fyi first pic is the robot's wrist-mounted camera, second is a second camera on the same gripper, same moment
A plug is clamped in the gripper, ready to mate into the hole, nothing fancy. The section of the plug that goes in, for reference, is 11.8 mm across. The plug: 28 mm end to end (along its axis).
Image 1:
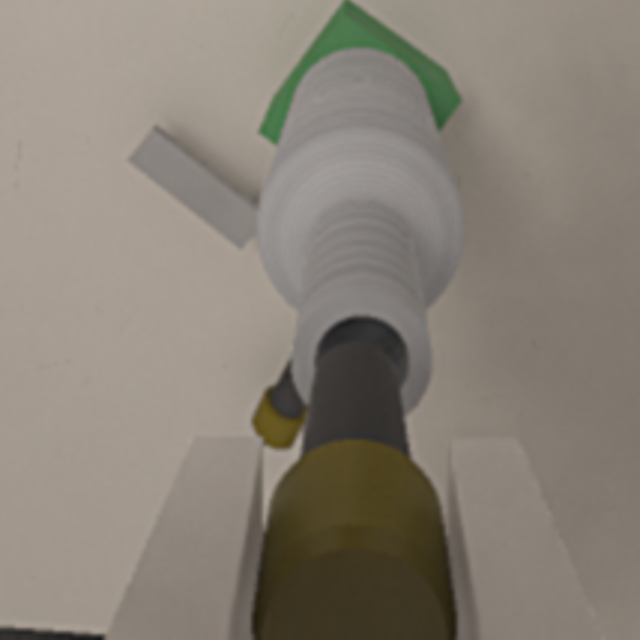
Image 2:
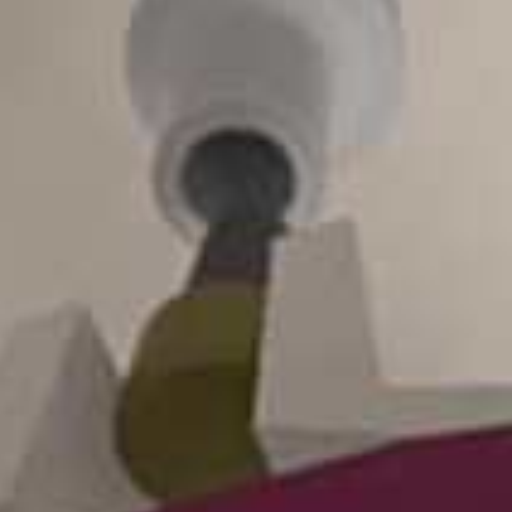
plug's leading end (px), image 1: (355, 383)
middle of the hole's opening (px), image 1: (361, 362)
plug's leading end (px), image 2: (250, 256)
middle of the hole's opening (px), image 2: (238, 181)
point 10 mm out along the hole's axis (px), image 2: (228, 226)
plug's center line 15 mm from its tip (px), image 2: (235, 344)
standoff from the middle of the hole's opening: 0.96 cm
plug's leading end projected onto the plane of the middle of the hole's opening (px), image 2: (258, 211)
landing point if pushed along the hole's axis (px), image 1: (356, 332)
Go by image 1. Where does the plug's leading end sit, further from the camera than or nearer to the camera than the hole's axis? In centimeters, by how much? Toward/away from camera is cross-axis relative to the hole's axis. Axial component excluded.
0.40 cm nearer
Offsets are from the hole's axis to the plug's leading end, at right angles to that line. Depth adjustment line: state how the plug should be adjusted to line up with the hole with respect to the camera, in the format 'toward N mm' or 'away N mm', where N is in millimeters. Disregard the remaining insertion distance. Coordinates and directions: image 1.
away 4.0 mm
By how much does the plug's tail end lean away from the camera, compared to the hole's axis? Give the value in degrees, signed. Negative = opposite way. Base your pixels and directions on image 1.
0.0
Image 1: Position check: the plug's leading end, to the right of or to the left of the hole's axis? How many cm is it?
0.08 cm left
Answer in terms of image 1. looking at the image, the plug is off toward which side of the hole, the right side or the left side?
the left side
